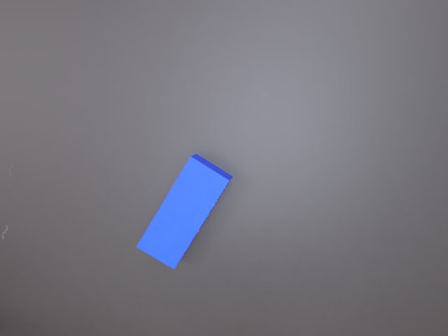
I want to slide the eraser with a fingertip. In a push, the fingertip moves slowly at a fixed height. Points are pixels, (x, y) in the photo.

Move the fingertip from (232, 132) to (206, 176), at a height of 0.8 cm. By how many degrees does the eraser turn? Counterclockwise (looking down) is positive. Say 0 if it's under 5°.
0

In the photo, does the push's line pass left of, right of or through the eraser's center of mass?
Through it

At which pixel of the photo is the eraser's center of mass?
(185, 211)

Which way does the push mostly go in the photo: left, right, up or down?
down
